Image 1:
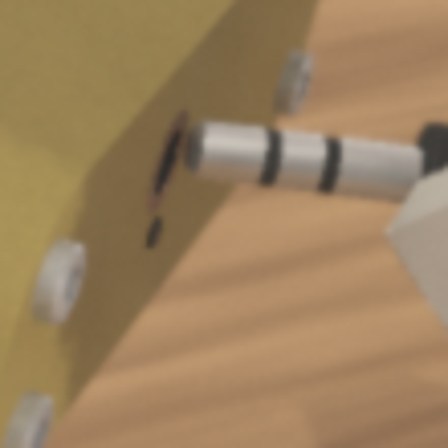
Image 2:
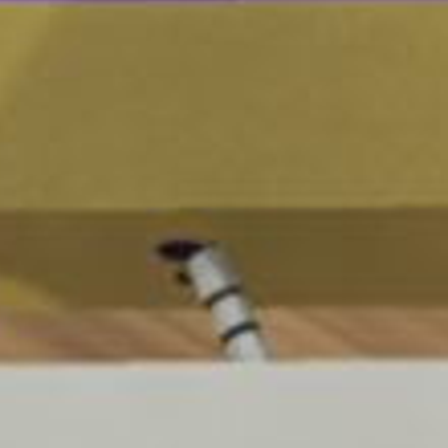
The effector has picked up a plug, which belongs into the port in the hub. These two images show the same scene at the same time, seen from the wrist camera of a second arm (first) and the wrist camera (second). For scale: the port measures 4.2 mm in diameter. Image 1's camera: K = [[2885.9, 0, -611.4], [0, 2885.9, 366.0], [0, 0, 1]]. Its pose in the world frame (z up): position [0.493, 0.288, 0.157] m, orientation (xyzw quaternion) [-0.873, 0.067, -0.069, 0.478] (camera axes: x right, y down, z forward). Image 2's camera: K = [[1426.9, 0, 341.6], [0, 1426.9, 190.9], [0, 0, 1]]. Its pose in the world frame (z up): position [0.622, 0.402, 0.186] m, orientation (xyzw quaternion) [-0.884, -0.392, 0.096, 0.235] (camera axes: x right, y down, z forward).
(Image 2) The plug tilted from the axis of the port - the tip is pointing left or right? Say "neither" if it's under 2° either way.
left

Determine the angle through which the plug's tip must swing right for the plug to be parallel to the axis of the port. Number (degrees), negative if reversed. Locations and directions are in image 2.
23
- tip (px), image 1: (189, 147)
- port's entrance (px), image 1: (167, 161)
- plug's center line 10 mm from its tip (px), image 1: (355, 169)
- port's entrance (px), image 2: (181, 250)
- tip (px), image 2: (204, 255)
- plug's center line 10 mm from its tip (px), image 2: (249, 355)
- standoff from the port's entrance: 0.6 mm
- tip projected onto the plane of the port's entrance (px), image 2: (204, 249)
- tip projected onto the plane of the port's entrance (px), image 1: (178, 144)
